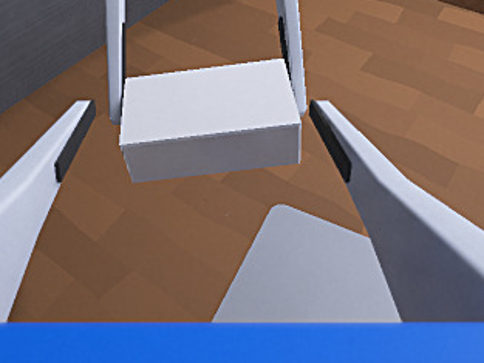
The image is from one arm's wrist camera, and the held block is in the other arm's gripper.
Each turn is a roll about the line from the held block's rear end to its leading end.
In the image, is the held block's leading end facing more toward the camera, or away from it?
toward
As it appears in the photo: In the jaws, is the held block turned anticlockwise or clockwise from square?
anticlockwise
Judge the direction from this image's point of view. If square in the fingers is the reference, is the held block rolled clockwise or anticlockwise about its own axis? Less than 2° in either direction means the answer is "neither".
anticlockwise
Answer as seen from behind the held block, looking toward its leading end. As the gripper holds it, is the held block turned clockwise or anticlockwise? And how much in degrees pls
clockwise, 6°
